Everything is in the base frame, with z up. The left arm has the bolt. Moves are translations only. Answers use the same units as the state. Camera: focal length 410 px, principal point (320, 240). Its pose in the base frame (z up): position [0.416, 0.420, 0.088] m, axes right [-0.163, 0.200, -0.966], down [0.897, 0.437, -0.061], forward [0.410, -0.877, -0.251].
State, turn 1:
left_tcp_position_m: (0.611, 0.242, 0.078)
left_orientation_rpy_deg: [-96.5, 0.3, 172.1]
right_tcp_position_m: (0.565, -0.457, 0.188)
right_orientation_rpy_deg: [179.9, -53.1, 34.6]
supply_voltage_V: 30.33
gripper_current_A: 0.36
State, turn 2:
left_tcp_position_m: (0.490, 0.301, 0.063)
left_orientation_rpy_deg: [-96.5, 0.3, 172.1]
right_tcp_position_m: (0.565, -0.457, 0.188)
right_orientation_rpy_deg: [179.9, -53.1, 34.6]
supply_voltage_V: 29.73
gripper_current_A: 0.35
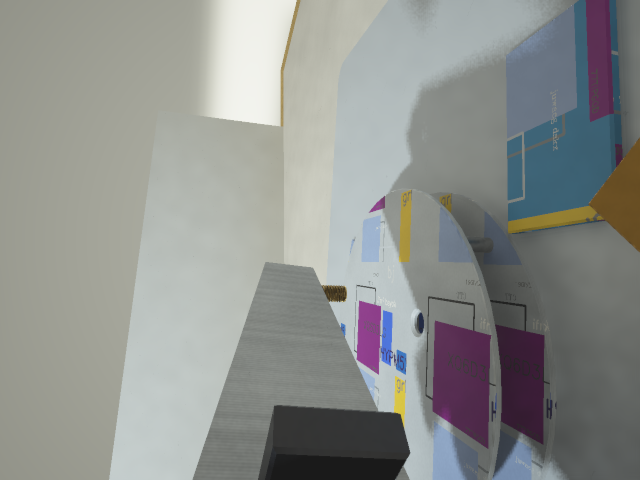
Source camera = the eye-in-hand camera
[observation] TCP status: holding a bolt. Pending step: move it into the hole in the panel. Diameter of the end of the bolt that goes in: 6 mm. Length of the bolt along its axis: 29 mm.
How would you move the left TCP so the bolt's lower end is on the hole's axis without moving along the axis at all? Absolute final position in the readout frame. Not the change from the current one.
(0.493, 0.313, 0.063)
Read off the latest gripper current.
0.35 A
